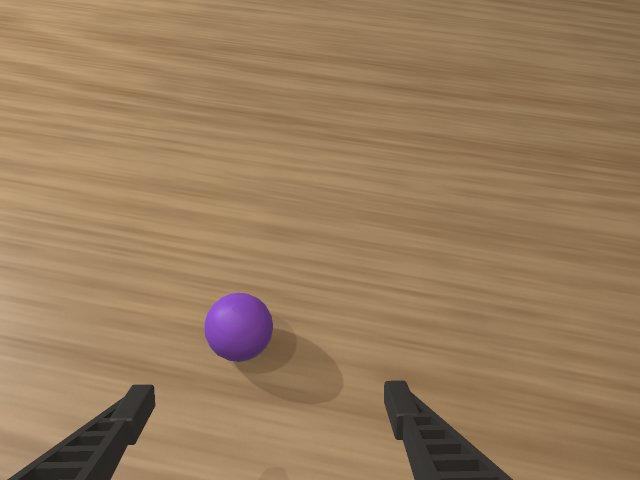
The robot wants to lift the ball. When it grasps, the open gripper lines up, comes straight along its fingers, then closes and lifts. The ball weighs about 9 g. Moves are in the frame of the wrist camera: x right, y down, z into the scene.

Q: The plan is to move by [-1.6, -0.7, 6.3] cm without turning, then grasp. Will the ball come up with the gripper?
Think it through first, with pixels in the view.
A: Open fingertips: [162, 336] and [329, 334]
Their height above the table: 2.2 cm
Way in: clear.
The fingers overlap it by 0.5 cm from their tips.
They meet a corner or a slope.
That's too steep for friction to hold.
Answer: No.
